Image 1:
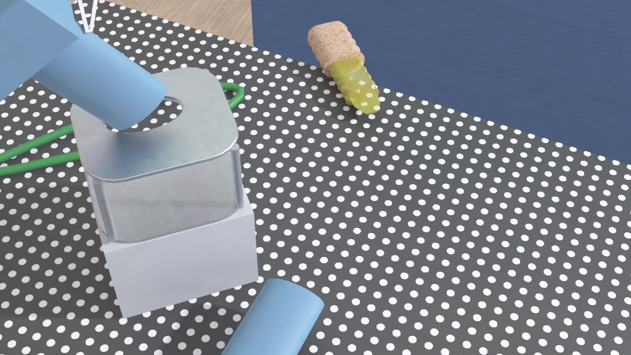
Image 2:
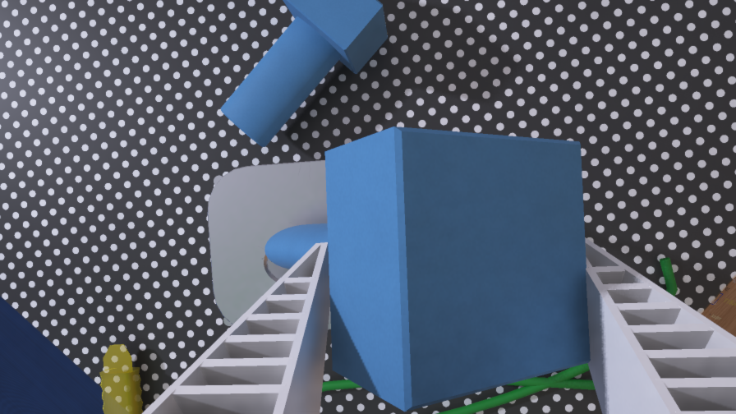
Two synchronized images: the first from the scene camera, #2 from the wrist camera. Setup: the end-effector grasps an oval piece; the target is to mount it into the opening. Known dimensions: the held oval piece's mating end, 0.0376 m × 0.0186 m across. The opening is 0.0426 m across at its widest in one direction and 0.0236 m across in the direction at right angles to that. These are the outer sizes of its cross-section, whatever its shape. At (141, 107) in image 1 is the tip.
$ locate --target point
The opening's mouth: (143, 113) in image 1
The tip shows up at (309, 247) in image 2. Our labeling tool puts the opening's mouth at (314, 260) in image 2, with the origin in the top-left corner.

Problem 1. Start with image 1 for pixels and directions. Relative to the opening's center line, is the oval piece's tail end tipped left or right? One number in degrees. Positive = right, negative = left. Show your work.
Tip at (141, 107)
50 mm back along its center line: (71, 61)
If it were straight, that would be at (126, 33)
The difference has a component of 60.3 px left
At about 2.12 px/mm, that's 60.3 / 2.12 = 28.4 mm
Its tail end leans asin(28.4 / 50) = 35° that way, so its tip points right
Answer: -35
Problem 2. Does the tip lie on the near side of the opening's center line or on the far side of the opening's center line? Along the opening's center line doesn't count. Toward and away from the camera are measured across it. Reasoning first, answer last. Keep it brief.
Image 1: tip at (141, 107), opening at (143, 113)
Image 2: tip at (309, 247), opening at (314, 260)
Let g be the gap along the axis, d the offset away from image 1's camera, and s the offset to the right in image 1
s ≈ -0.4 mm
In image 1 it looks 3.5 mm out along the axis: 0.72 g + 0.7 d = 3.5
In image 2 it looks -5.8 mm across the axis (down is positive): 0.86 d - 0.51 s = -5.8
Solving: g = 11.6 mm, d = -7.0 mm
Answer: near side
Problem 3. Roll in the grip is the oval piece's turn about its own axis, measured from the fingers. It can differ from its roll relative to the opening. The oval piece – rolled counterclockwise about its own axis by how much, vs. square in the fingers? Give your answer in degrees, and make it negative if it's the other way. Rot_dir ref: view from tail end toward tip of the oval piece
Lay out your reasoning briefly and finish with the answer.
Across its tip, its midline runs from (116, 125) to (166, 88)
Square in the fingers, that would run from (117, 126) to (165, 88)
So it's rolled about 1° clockwise
Answer: -1
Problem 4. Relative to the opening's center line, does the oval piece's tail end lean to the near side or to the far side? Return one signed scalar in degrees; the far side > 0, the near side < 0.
-4
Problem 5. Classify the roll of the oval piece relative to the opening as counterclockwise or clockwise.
clockwise
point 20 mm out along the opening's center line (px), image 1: (137, 86)
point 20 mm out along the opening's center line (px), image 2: (303, 267)
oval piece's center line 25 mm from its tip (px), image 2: (335, 248)
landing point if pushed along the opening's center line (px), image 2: (315, 244)
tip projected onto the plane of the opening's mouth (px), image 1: (144, 122)
